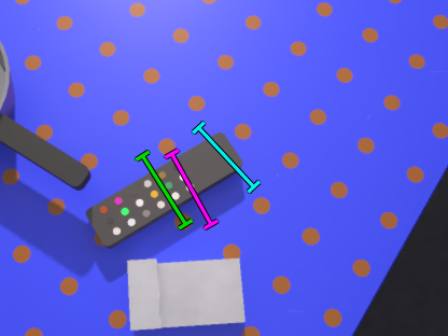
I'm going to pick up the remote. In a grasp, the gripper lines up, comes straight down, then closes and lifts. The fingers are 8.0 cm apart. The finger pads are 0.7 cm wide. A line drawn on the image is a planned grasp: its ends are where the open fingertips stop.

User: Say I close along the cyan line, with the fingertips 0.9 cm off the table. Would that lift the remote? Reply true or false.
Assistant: true
